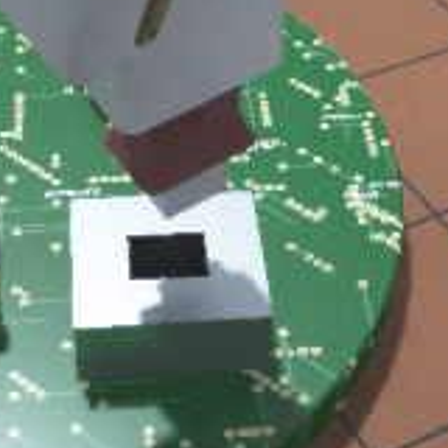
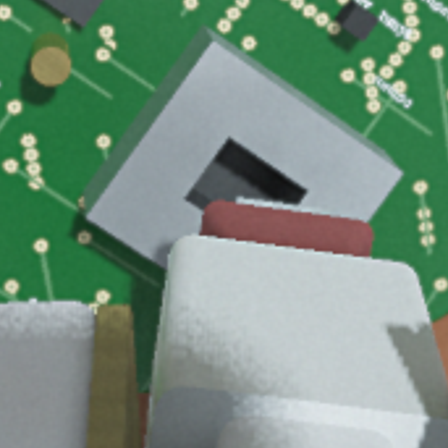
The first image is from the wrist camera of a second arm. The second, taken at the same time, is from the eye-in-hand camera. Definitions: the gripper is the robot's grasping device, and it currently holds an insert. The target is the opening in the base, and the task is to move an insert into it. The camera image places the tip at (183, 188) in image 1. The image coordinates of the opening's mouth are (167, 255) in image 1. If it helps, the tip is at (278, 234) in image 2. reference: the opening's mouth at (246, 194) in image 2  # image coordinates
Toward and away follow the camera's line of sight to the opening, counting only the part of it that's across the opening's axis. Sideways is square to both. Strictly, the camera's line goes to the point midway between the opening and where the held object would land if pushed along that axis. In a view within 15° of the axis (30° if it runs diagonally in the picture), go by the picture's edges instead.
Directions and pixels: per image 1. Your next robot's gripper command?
Swing the insert's back end 3° to the right and 7° further from the camera, pivoting on its tip. Twist it 28° clockwise, as seen from its back end. Move the insert 1.6 mm to the left. Then push it straight in.
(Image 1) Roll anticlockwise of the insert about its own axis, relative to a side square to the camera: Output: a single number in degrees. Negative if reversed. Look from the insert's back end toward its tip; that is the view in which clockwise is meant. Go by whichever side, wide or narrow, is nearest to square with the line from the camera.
30
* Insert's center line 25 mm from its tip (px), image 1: (174, 26)
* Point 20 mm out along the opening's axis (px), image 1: (169, 127)
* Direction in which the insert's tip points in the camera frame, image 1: [0.01, 0.66, 0.75]
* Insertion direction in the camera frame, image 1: [-0.04, 0.74, 0.67]
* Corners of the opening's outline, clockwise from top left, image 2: (228, 136), (309, 190), (264, 252), (183, 198)
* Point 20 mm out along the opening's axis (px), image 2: (276, 258)
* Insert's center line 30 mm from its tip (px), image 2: (290, 379)
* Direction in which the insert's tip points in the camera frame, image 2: [-0.05, -0.25, 0.97]
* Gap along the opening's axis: 10.7 mm
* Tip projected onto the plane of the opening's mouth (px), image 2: (262, 202)
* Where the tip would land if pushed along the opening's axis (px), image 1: (181, 253)
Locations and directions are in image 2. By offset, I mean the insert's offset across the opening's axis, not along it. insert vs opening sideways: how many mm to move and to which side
1.0 mm, left
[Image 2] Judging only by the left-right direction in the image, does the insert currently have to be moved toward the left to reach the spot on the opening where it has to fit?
Yes
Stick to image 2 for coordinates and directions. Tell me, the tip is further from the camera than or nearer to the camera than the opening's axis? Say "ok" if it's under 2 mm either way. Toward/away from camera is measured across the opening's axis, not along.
ok
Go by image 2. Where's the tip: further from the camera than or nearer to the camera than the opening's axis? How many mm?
Further, 1.3 mm
